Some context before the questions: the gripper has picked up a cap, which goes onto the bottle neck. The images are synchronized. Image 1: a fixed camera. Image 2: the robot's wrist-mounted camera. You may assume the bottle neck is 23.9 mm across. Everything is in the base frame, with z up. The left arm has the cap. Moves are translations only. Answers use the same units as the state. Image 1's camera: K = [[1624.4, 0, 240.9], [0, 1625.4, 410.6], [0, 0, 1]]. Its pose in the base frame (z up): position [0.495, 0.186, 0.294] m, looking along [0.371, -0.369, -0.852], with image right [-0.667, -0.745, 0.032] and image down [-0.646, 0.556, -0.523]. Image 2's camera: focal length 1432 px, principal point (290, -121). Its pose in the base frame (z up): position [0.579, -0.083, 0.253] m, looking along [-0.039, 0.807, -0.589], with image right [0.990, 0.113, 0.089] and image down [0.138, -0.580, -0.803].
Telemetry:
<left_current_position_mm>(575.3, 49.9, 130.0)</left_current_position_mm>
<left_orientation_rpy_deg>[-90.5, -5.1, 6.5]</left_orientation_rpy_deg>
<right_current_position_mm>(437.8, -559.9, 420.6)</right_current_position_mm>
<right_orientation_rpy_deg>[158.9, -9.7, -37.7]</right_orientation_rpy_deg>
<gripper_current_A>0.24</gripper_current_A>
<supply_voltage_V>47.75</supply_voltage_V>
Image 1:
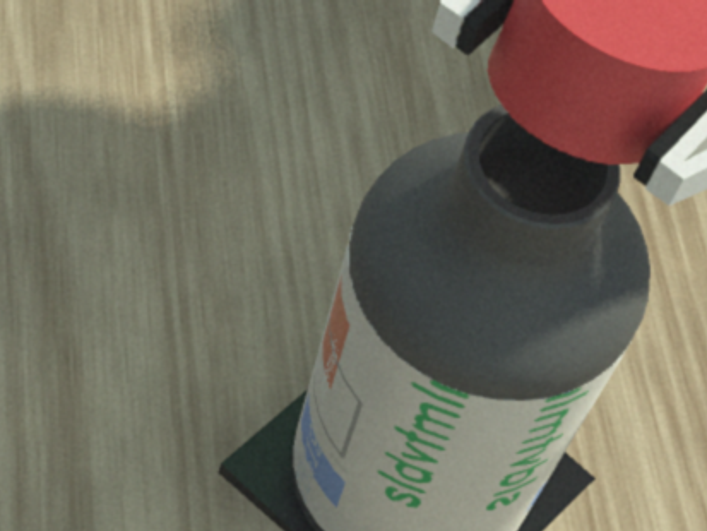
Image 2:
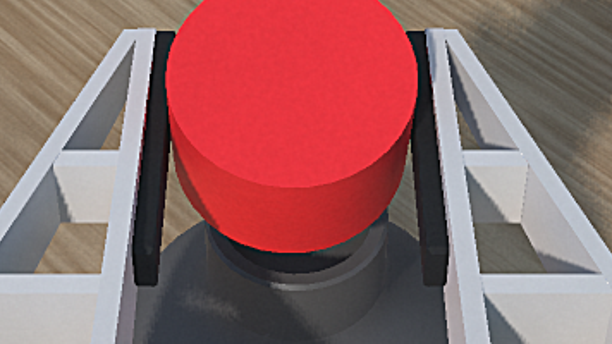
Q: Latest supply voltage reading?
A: 47.75 V
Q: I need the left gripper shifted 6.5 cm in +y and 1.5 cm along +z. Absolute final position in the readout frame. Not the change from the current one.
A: (575.3, 114.9, 145.0)
